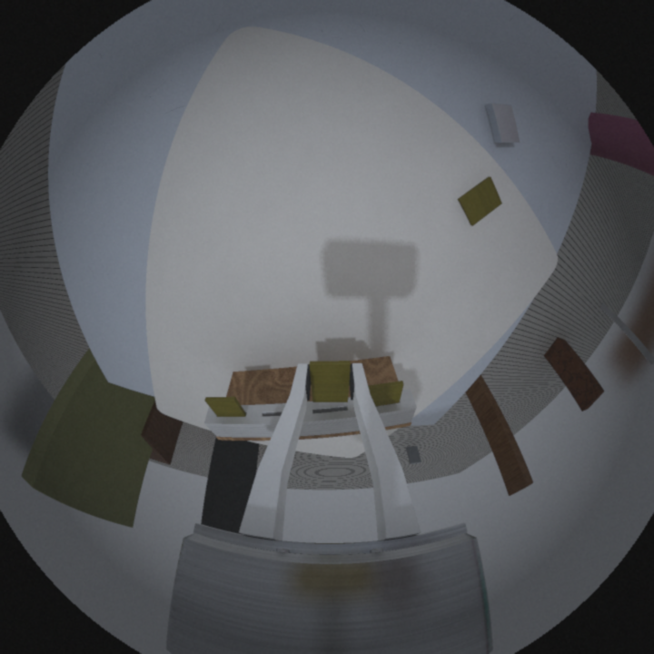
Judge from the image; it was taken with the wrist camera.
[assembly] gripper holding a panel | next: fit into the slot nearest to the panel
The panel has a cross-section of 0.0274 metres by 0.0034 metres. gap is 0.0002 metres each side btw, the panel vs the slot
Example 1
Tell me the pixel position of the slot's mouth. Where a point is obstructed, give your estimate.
(329, 409)

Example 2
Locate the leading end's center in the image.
(330, 400)

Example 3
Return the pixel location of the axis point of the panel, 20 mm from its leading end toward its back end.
(330, 383)

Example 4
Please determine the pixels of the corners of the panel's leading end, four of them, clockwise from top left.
(313, 399), (347, 399), (347, 402), (312, 402)

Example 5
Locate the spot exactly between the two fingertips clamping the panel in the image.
(330, 371)

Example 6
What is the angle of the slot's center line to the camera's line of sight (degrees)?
32

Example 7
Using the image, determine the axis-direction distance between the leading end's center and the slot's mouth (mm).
4.7

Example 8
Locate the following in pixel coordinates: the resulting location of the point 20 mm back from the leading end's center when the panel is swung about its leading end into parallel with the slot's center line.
(327, 385)

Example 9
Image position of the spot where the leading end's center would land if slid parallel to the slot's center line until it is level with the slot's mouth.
(330, 404)

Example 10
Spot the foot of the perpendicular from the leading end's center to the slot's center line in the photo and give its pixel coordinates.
(329, 406)

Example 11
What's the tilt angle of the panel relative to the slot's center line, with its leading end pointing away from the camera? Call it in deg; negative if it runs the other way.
-5

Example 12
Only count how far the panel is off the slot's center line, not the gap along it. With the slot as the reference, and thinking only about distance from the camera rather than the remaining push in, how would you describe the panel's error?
Further from the camera than the target

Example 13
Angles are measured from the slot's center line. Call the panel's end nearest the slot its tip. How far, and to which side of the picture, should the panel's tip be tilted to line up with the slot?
5° to the right

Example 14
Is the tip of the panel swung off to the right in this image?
No.

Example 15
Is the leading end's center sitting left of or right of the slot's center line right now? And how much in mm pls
1.4 mm right

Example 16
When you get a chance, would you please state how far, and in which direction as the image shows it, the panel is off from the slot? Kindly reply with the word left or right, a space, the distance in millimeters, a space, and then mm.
right 1.4 mm
